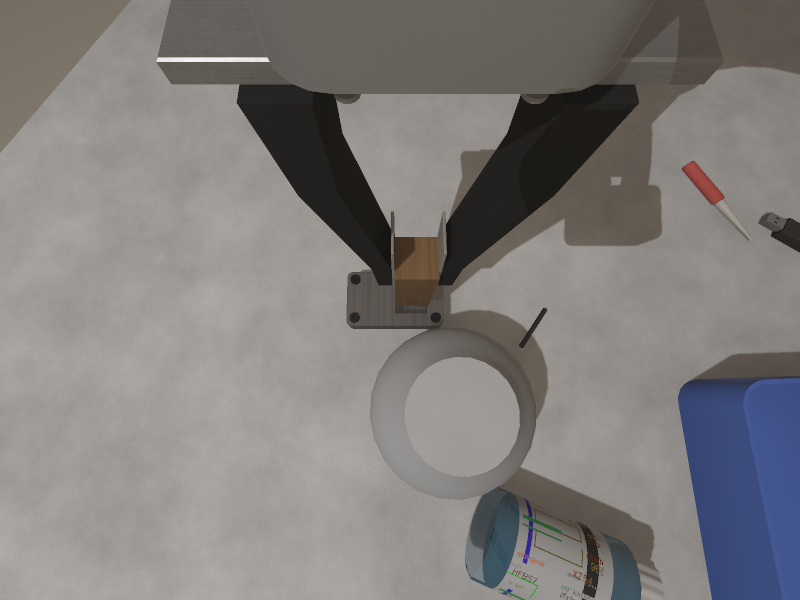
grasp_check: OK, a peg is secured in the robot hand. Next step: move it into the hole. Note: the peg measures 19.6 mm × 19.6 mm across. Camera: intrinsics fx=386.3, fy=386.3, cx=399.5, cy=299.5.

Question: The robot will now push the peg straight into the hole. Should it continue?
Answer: Yes. It's lined up and straight, so push it straight in.
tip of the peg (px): [412, 290]
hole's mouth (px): [411, 297]
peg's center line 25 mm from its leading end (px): [413, 280]
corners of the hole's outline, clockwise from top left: [395, 282], [426, 282], [427, 313], [395, 313]
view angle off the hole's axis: 12°
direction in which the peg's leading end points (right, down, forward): [0.00, 0.20, 0.98]
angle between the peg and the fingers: 6°
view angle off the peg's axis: 13°
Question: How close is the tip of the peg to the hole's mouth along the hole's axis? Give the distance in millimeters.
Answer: Can't tell exactly from nearly end-on: probably 16 to 43 mm. A side view would help.
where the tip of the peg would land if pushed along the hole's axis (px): [411, 297]
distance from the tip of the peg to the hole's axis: 0 mm
